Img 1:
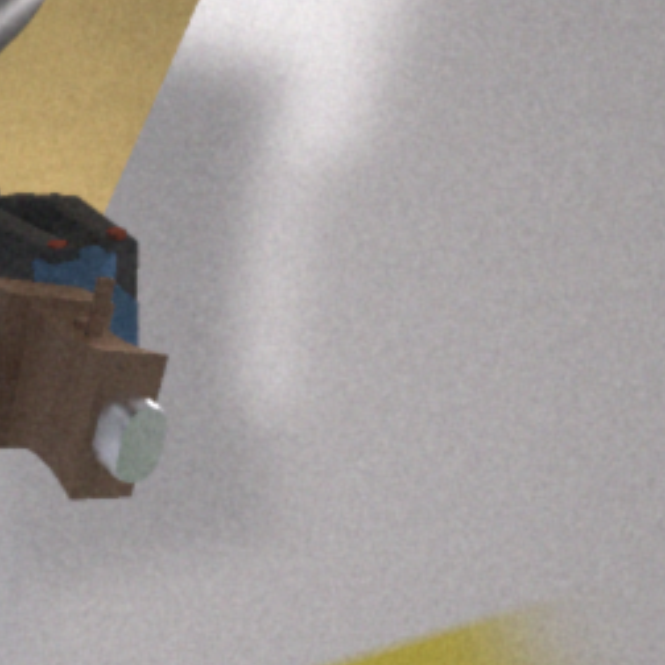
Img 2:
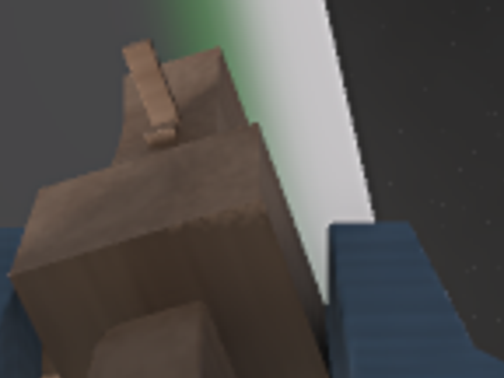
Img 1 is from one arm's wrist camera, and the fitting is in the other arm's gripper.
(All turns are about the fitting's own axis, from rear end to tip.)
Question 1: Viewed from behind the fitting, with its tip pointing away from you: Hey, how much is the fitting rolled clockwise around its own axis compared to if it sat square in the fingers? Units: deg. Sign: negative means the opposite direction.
-18
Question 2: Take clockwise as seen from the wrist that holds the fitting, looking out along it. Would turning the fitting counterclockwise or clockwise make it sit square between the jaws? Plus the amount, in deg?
clockwise, 18°
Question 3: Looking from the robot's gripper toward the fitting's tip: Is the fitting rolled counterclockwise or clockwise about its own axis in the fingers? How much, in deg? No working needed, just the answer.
counterclockwise, 18°
